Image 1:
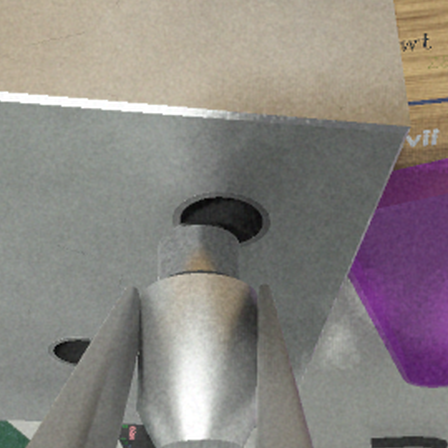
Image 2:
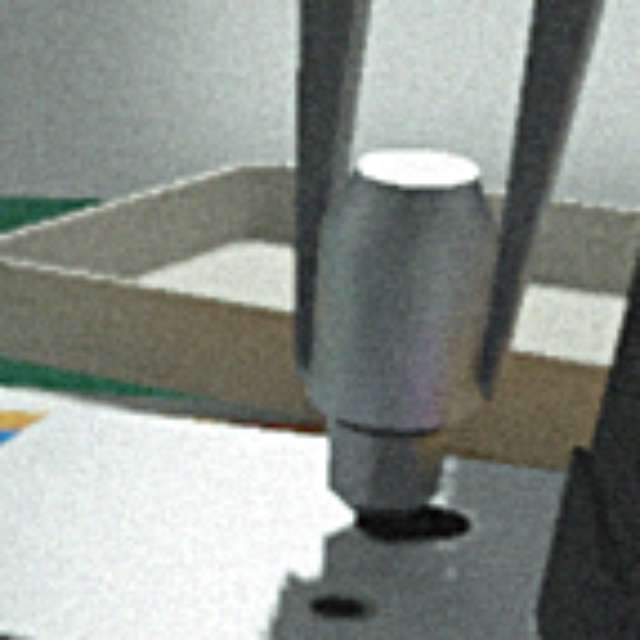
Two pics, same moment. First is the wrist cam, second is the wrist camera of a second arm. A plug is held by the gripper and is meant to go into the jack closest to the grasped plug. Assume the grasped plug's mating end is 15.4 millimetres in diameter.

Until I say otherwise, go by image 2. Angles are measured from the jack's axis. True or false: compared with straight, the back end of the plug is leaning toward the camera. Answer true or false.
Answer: true
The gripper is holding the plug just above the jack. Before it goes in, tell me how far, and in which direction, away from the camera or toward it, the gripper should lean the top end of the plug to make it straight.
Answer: 3 degrees, away from the camera
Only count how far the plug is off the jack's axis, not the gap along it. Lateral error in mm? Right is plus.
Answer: -4.4 mm
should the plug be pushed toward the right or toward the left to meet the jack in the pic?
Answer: toward the right
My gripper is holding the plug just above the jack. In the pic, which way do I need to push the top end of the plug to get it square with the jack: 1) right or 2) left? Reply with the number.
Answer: 2
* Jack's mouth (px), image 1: [221, 222]
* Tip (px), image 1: [199, 236]
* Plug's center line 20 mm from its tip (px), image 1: [199, 331]
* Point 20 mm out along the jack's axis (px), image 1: [219, 313]
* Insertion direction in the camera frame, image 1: [-0.01, -0.87, 0.49]
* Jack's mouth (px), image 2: [411, 522]
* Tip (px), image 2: [379, 502]
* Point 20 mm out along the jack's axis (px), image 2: [425, 369]
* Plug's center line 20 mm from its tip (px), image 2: [396, 351]
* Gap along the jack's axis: 2.6 mm
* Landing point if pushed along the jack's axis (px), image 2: [378, 521]
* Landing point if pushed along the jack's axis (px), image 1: [199, 225]
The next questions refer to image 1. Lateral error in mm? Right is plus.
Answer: -4.2 mm
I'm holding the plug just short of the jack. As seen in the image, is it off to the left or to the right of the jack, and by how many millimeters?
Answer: To the left, 4.2 mm
